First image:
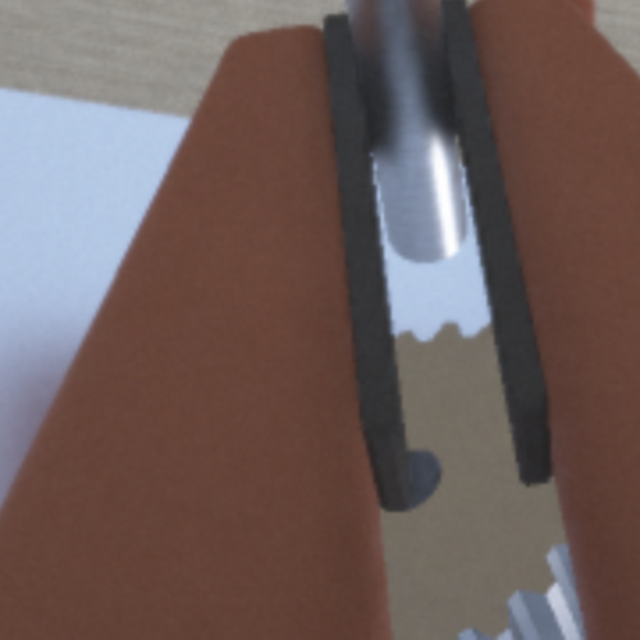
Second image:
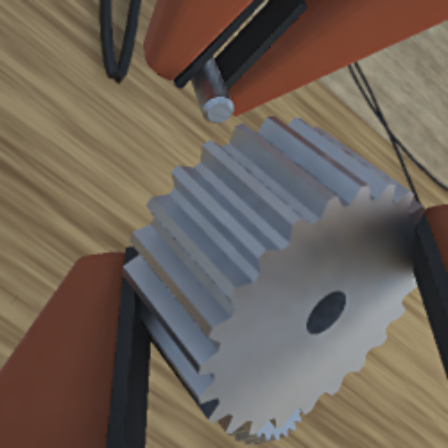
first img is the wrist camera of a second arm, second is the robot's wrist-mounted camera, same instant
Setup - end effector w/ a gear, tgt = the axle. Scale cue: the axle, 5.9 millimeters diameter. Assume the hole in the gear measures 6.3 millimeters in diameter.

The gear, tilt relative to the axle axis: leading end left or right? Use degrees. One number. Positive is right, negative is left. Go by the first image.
-12
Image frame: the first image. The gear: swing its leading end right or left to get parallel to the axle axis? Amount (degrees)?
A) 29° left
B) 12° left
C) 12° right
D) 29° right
C
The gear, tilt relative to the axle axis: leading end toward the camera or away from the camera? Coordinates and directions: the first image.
Away
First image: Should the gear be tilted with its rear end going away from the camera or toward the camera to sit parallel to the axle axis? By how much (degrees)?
Away, 17°
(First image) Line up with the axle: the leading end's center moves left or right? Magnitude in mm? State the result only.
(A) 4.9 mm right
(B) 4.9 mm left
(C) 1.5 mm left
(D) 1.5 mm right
A
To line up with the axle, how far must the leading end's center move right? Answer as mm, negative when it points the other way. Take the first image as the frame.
+4.9
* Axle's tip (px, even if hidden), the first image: (428, 235)
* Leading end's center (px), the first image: (407, 480)
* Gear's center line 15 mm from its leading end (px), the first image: (463, 599)
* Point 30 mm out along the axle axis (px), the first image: (461, 453)
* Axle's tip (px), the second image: (219, 113)
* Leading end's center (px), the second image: (243, 232)
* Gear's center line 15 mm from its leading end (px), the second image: (311, 298)
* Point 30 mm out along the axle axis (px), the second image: (263, 230)
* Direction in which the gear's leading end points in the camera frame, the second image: [-0.63, -0.43, 0.65]
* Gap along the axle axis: 32.6 mm
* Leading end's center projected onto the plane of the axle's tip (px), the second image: (198, 101)
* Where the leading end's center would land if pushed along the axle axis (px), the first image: (361, 247)
